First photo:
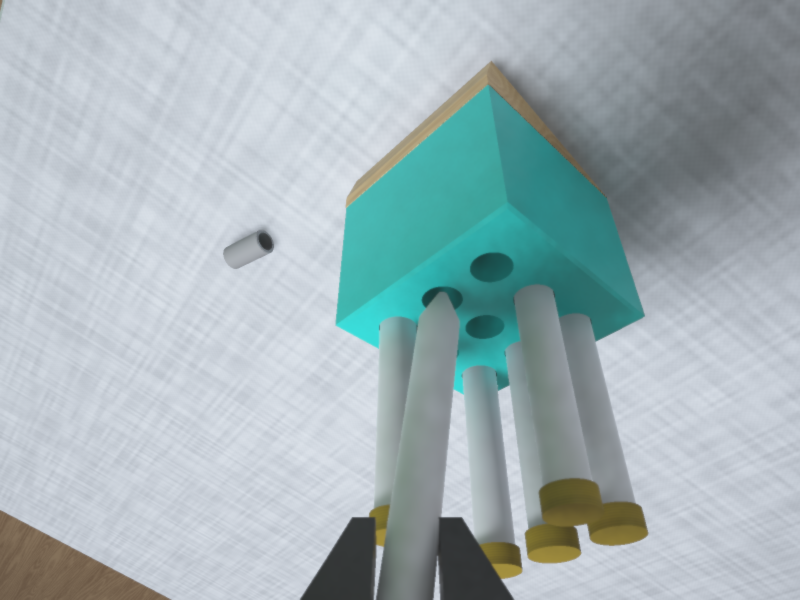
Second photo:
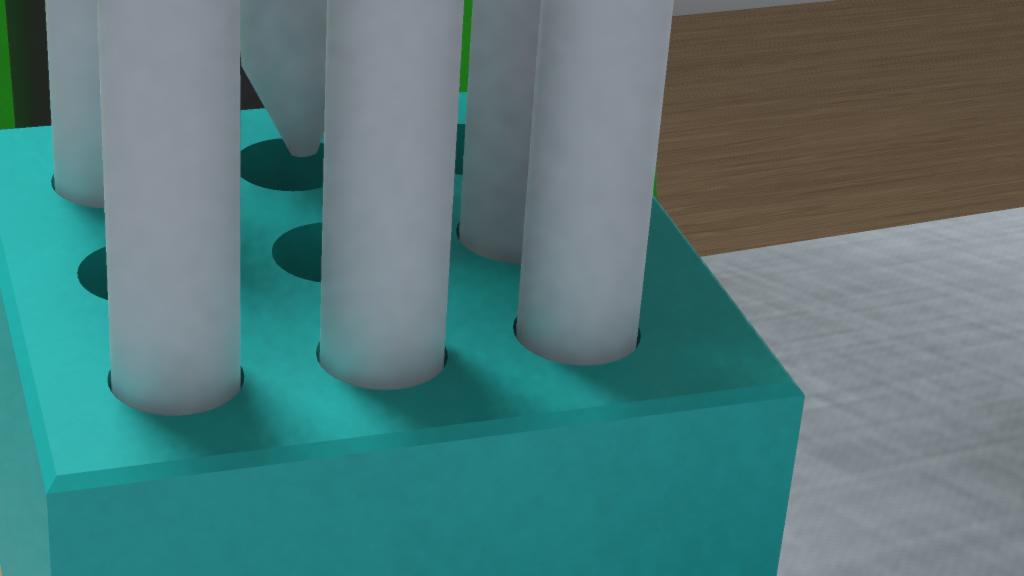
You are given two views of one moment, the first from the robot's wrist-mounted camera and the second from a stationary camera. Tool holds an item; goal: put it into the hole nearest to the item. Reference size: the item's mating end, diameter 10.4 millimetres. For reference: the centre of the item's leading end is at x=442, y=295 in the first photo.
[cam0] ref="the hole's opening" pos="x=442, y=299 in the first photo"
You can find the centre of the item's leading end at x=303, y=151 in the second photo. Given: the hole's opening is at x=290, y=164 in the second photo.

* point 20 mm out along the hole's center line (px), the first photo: x=445, y=362
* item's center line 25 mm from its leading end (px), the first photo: x=432, y=372
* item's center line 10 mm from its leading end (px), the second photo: x=295, y=53
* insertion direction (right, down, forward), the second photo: [-0.06, 0.86, 0.51]
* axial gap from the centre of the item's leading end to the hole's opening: 0.3 mm
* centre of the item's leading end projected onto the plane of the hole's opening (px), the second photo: x=303, y=154
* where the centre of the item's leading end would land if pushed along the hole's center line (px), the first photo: x=442, y=294
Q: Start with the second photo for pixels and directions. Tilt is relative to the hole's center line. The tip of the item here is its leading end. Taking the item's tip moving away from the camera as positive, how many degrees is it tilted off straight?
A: -6°
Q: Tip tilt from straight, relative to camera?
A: 6° toward the camera.
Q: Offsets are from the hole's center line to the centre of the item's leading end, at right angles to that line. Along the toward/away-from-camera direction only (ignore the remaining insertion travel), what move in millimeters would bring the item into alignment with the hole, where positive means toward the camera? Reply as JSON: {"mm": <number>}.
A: {"mm": 2.0}
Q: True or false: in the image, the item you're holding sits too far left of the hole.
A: False
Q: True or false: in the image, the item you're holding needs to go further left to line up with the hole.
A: True
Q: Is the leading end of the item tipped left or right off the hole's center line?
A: right
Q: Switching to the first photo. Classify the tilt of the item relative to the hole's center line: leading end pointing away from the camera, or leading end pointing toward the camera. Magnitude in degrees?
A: 3° away
